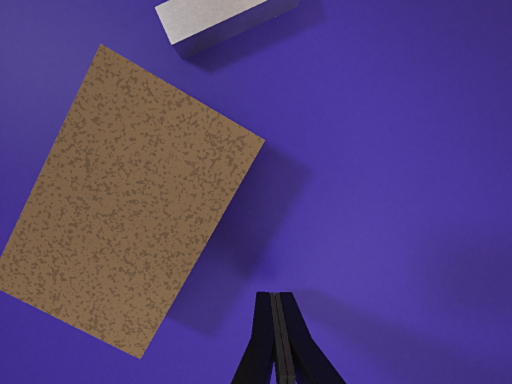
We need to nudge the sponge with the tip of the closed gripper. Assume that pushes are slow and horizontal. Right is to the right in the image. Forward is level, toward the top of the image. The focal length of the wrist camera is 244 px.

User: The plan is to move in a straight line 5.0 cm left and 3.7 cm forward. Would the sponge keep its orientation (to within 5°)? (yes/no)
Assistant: yes

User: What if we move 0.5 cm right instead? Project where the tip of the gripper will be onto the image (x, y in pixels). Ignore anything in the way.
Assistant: (285, 301)

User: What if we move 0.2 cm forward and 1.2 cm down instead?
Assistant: (272, 282)

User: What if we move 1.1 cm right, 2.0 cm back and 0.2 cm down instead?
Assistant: (297, 341)
